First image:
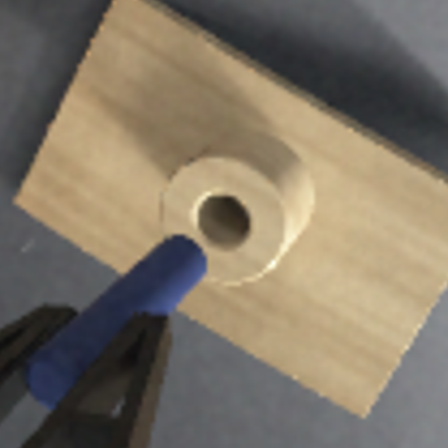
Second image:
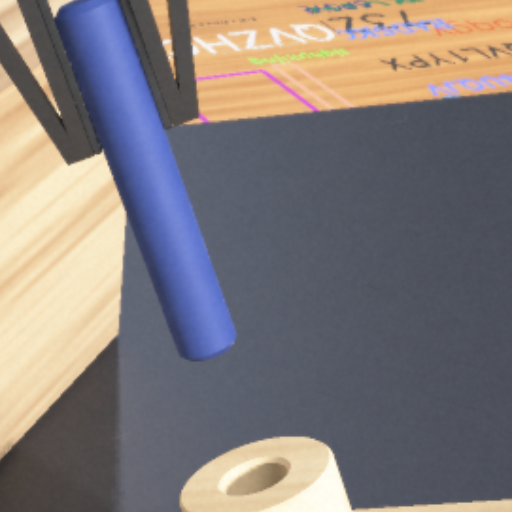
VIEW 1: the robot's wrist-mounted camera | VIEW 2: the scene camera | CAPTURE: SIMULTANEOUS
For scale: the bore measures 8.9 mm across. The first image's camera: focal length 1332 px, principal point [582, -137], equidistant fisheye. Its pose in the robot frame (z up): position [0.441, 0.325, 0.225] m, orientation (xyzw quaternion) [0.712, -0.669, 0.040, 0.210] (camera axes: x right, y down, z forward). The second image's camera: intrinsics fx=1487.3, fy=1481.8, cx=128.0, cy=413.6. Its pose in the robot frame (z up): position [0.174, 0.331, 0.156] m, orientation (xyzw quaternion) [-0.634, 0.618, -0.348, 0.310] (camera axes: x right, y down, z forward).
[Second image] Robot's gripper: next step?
It's lined up and straight, so slide it straight in.

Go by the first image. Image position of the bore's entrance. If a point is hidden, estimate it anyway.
[221, 220]

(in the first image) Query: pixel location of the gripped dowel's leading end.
[183, 258]

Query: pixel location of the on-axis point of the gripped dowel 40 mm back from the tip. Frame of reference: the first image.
[76, 360]

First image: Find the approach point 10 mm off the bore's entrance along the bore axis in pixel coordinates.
[202, 239]

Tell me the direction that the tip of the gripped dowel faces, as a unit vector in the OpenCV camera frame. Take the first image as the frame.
[0.04, -0.03, 1.00]

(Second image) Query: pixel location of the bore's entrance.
[254, 475]

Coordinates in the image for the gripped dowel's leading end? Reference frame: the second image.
[209, 350]

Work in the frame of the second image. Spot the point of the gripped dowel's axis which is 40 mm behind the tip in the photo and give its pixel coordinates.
[104, 59]

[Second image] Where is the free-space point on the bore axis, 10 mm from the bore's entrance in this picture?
[231, 411]

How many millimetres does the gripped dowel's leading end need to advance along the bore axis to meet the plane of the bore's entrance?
19.2 mm

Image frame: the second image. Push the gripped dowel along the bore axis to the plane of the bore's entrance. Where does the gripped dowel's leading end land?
[254, 475]

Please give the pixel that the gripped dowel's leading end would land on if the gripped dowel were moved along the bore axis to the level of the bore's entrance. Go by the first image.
[222, 221]
